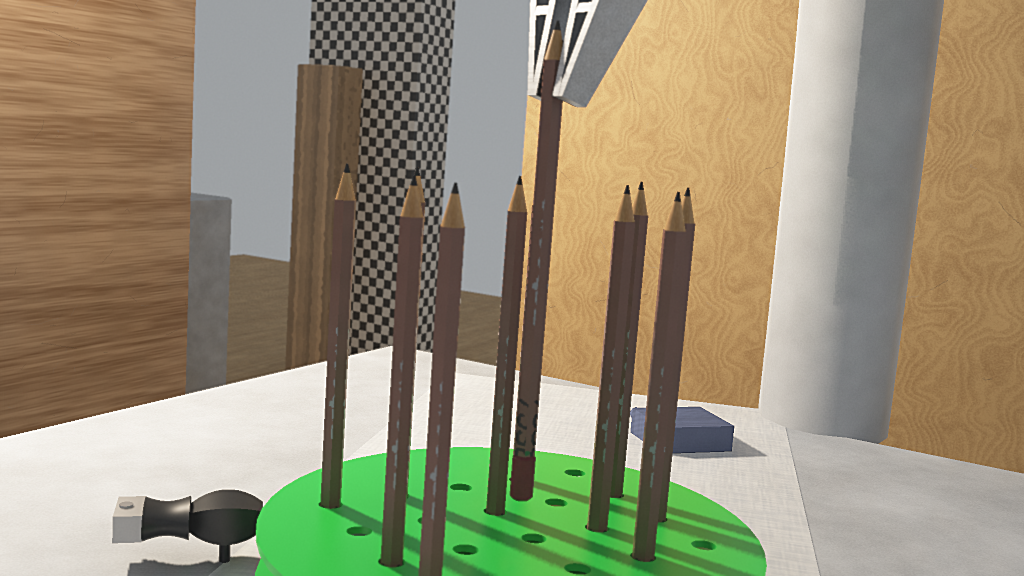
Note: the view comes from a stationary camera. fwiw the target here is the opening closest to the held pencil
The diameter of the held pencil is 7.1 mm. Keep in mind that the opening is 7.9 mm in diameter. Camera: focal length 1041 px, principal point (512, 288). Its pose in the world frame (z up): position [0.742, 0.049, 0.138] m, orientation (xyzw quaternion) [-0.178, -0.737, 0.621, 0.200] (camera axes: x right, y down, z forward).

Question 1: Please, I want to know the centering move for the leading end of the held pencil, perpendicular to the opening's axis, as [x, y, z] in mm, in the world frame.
[-6.6, -1.2, 0.0]

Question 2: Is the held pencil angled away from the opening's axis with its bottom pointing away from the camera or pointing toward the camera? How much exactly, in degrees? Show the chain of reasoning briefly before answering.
Bottom at (520, 498)
50 mm back along its center line: (533, 337)
If it were straight, that would be at (533, 337)
The difference has a component of 0.0 px toward the camera
At about 0.66 px/mm, that's 0.0 / 0.66 = 0.0 mm
Its tail end leans asin(0.0 / 50) = 0° that way
Answer: 0 deg

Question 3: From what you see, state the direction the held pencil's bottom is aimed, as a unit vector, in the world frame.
[0.00, 0.00, -1.00]

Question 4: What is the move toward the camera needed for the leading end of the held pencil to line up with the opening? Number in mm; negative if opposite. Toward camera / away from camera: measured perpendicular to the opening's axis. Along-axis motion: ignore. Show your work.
Bottom at (520, 498), opening at (533, 538)
Gap along the axis ≈ 14.1 mm
Pushed straight in, it lands at (517, 542)
Its miss has a component of 5.8 px toward the camera
Scale that way ≈ 1.26 px/mm
Offset = 5.8 / 1.26 = 4.6 mm
Answer: -4.6

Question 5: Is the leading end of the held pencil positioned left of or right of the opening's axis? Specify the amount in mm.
4.9 mm left

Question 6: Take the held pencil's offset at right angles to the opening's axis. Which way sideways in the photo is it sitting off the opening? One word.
left

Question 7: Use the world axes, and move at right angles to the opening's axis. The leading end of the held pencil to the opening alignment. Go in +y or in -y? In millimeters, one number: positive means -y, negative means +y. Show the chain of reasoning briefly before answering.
Move right ≈ 4.9 mm, along [-0.84, 0.55, 0.00]
Move away from the camera ≈ 4.6 mm, along [-0.55, -0.84, 0.00]
y: 4.9 × 0.55 + 4.6 × -0.84 = -1.2 mm
Answer: 1.2

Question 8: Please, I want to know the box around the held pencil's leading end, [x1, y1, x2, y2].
[512, 495, 529, 501]

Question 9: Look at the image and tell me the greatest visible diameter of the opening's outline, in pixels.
25

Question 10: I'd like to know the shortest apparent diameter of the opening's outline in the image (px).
10

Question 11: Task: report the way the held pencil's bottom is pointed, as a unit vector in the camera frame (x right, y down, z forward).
[-0.07, 0.99, 0.15]
